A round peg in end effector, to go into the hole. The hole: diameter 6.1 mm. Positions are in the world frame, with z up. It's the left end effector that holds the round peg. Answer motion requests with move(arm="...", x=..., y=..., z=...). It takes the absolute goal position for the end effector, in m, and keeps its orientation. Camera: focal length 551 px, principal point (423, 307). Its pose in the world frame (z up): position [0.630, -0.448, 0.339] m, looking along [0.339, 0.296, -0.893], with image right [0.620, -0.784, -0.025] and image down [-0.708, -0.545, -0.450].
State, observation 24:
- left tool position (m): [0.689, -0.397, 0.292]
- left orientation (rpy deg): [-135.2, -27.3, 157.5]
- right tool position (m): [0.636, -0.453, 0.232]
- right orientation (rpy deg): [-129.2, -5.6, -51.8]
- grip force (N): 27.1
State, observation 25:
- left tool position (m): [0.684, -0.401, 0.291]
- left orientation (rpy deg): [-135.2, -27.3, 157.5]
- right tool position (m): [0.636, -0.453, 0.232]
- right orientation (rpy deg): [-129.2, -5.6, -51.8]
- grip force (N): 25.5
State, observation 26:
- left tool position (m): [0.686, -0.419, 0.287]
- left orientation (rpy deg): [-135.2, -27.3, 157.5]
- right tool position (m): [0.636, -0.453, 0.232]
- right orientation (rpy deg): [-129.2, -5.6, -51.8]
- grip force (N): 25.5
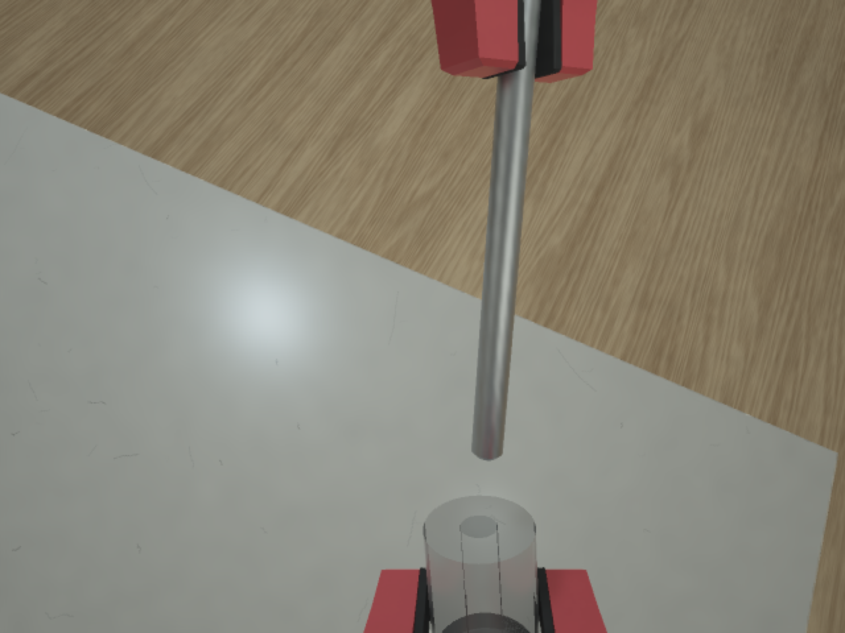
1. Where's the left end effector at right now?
[0.686, -0.419, 0.287]

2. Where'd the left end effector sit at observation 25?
[0.684, -0.401, 0.291]
